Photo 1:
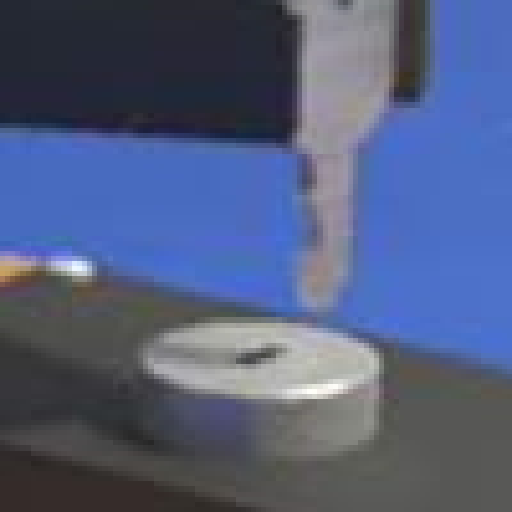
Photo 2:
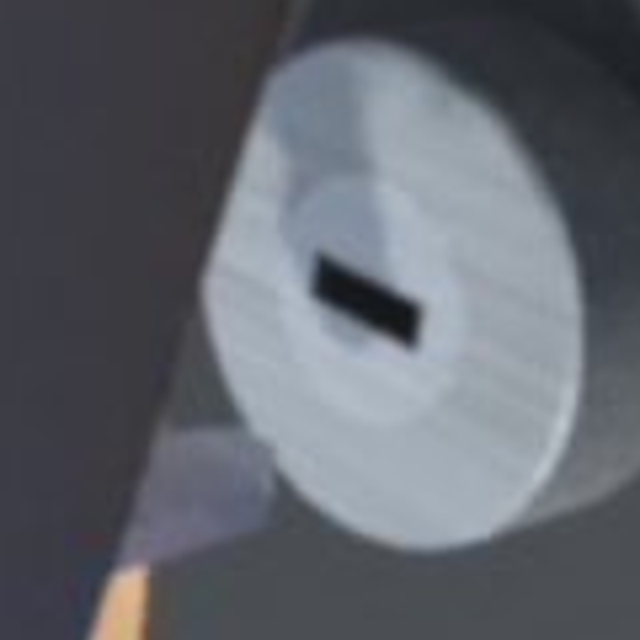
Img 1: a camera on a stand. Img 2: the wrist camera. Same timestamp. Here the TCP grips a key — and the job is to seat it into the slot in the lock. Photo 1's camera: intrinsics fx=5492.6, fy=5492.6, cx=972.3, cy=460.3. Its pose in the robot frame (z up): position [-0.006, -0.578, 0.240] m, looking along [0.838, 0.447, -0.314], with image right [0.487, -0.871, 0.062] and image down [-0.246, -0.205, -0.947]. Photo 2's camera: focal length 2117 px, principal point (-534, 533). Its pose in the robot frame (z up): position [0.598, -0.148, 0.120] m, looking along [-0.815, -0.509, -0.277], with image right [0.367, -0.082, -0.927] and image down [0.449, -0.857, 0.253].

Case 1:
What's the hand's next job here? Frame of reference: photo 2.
Shift the key 7 mm toward the top of the picture and 3 mm toward the viewer. Then guide it straight in.

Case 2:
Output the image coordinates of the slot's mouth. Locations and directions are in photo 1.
(258, 356)

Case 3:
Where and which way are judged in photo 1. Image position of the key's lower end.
(316, 306)

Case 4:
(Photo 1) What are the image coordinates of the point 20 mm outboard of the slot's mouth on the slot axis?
(262, 198)

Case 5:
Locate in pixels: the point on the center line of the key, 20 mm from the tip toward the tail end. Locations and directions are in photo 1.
(324, 146)

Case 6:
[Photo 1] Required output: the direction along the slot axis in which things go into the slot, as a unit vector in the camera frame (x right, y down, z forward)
[-0.06, 0.95, 0.31]

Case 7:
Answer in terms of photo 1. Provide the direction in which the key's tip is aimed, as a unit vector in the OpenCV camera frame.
[-0.08, 0.95, 0.31]

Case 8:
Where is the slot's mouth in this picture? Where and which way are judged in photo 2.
(366, 300)

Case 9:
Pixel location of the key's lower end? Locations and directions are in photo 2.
(259, 457)

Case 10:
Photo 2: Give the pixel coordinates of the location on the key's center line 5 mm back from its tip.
(186, 480)

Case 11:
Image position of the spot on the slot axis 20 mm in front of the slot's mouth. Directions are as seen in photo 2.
(65, 383)

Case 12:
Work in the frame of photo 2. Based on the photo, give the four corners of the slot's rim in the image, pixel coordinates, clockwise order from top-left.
(316, 249), (426, 305), (417, 355), (309, 297)

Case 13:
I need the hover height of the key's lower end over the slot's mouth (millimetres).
8

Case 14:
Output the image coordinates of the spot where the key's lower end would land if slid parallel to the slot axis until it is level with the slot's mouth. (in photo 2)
(367, 425)

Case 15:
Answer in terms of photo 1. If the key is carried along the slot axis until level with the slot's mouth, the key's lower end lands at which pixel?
(314, 365)

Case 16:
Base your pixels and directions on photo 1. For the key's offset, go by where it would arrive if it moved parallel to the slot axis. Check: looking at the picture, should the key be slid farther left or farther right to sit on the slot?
Farther left

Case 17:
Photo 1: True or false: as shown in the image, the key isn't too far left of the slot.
True

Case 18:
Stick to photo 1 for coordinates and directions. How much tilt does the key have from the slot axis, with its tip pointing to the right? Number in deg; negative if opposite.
-1.2
